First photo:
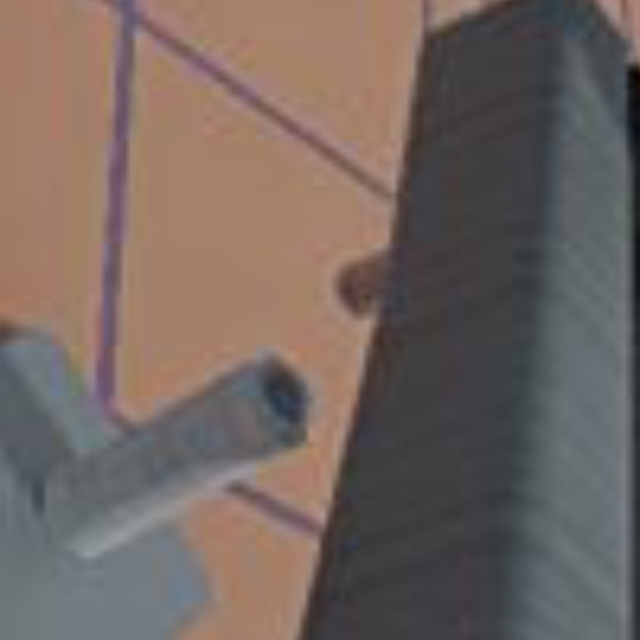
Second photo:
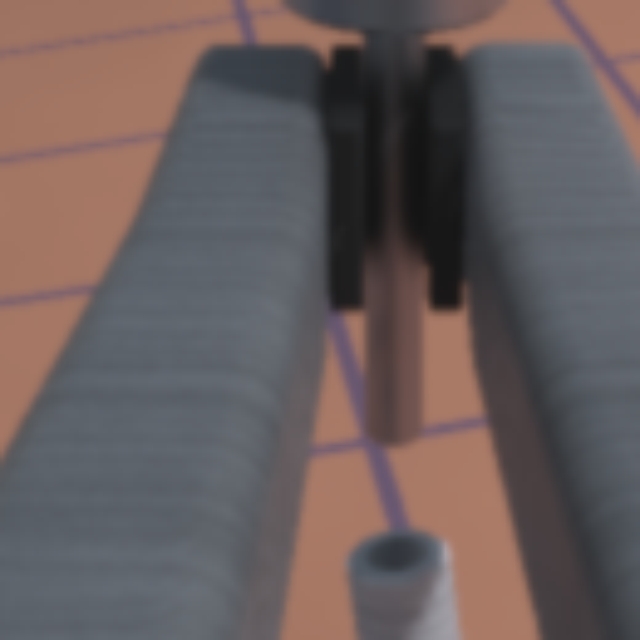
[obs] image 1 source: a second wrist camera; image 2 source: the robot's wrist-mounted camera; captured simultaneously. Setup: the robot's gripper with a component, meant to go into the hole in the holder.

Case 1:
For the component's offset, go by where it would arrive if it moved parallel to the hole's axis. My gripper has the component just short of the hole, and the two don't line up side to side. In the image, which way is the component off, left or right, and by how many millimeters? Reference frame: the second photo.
Right, 1 mm

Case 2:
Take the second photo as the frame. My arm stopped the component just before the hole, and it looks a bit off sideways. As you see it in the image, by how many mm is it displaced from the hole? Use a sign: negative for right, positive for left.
-1 mm

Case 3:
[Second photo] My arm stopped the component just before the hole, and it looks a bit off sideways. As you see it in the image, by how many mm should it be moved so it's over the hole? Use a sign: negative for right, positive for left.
+1 mm

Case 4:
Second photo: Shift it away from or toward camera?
Toward

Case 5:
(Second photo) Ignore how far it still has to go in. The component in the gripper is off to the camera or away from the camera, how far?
Away from the camera, 8 mm.

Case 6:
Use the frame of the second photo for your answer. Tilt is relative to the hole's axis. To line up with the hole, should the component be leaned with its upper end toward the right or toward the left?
Its upper end should be leaned toward the left.

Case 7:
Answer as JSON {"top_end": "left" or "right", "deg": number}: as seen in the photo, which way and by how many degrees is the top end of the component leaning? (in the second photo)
{"top_end": "right", "deg": 6.7}
